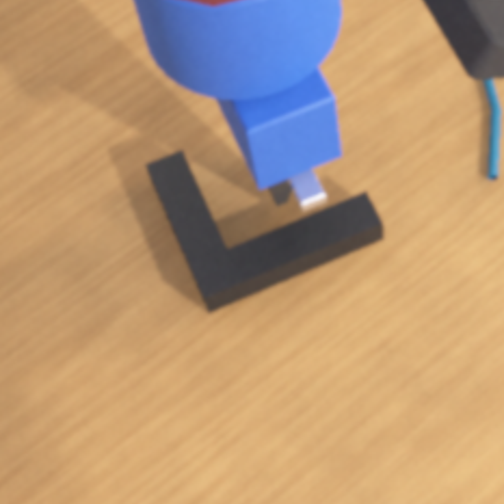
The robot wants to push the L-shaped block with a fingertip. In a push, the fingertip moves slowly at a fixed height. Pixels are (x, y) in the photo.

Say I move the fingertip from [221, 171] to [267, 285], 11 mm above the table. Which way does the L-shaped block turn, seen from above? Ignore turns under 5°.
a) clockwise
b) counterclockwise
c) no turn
c
